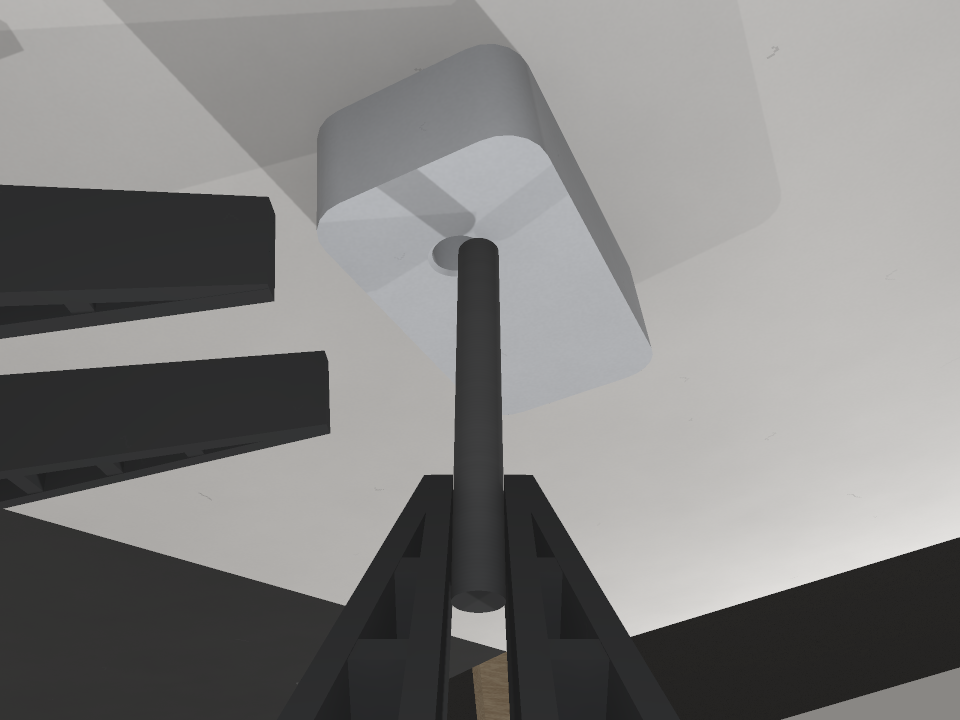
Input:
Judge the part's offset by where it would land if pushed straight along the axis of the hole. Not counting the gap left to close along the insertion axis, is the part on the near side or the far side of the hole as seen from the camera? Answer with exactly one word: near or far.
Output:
near
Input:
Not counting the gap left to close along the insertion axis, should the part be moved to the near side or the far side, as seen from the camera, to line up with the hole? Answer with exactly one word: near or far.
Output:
far
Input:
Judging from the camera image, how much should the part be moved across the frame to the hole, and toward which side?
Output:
3.9 mm toward the left
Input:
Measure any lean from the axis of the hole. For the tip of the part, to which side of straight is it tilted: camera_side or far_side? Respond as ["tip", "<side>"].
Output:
["tip", "far_side"]
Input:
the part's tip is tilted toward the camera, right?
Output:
no
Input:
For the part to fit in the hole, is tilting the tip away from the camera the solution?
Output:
No
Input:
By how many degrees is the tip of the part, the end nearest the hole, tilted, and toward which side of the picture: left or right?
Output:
6° to the right
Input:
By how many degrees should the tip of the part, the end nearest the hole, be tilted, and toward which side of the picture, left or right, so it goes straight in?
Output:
6° to the left
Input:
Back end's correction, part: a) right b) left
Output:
a
